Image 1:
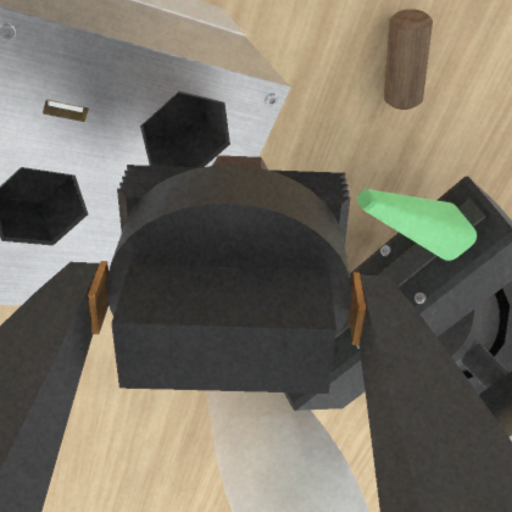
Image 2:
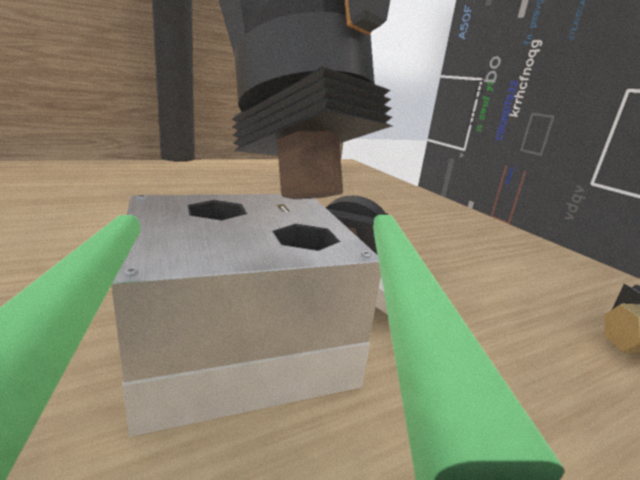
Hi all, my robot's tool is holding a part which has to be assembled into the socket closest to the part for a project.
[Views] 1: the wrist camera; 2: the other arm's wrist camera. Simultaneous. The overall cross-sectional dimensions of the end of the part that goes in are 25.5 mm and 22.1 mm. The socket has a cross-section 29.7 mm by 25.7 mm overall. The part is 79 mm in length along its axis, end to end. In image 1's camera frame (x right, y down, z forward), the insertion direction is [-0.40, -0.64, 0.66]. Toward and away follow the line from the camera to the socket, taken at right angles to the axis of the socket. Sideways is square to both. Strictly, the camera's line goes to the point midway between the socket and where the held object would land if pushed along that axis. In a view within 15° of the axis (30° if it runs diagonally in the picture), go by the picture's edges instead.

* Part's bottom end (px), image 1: (239, 187)
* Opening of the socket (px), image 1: (187, 135)
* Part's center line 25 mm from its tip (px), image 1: (235, 229)
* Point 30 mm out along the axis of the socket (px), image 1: (219, 188)
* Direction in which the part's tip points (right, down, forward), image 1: [-0.01, -0.56, 0.83]
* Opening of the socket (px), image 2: (306, 236)
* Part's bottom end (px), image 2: (312, 195)
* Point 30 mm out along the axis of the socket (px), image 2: (312, 170)
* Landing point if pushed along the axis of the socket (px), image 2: (308, 246)
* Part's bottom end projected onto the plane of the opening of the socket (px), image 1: (214, 149)
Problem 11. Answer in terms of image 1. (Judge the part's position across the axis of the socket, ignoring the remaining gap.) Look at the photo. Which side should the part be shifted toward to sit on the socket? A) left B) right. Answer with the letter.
A
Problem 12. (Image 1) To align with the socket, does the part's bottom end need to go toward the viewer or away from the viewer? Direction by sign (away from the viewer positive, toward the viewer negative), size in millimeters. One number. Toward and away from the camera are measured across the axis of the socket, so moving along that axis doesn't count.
-10.4
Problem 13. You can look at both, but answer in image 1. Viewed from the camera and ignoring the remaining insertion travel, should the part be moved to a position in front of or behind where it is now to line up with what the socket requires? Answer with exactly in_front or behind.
in_front
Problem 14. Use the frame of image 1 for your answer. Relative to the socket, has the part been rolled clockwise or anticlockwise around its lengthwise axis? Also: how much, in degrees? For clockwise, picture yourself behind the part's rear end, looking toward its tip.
Anticlockwise, 22 degrees
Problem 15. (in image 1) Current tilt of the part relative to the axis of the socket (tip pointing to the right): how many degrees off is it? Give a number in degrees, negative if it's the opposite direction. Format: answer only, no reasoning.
17
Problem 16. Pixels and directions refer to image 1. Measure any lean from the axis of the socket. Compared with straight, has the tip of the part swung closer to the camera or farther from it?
farther
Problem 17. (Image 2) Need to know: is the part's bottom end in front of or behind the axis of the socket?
In front
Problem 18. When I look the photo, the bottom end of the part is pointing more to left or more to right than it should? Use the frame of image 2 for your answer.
right
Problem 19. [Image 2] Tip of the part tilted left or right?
Right
